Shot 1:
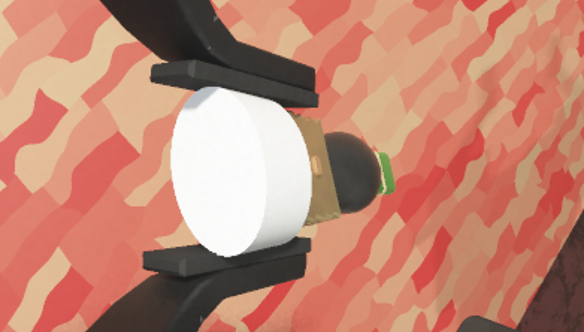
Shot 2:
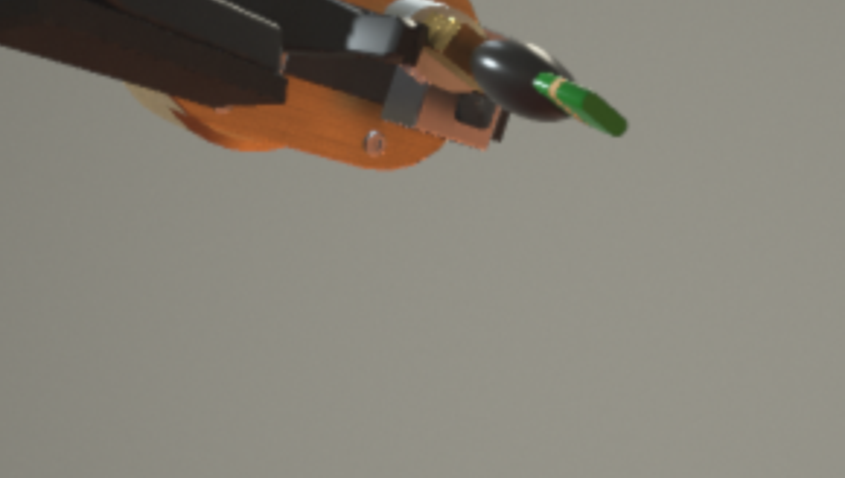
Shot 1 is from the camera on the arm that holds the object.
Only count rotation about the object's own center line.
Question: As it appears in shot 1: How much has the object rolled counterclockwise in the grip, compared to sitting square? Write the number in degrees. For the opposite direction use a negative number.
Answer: 16.6
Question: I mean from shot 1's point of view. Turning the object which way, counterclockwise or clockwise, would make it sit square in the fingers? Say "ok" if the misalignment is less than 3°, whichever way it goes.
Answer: Clockwise
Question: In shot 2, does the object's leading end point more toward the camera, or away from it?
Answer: Toward
